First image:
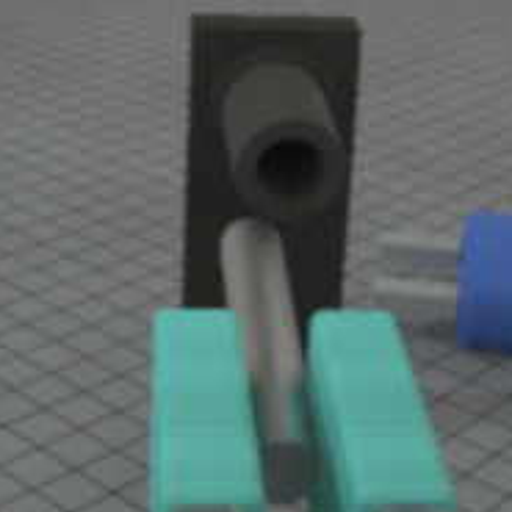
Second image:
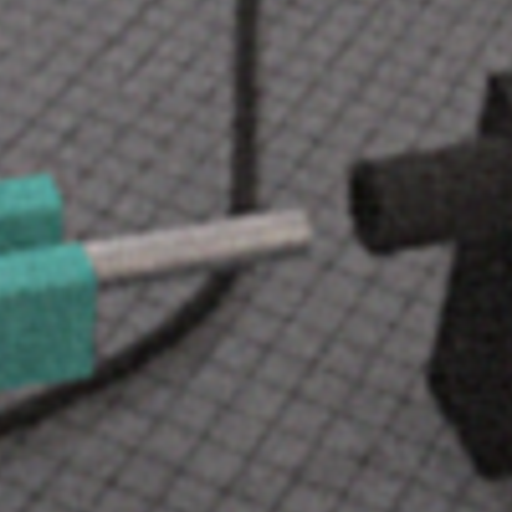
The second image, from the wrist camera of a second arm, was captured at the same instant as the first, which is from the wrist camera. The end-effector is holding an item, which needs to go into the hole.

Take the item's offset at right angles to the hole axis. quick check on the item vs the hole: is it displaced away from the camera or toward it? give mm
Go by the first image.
away from the camera, 5.8 mm

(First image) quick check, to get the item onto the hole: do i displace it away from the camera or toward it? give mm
toward the camera, 5.8 mm

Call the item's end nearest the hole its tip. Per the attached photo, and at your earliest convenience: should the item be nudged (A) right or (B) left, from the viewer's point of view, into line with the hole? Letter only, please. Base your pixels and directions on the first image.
A
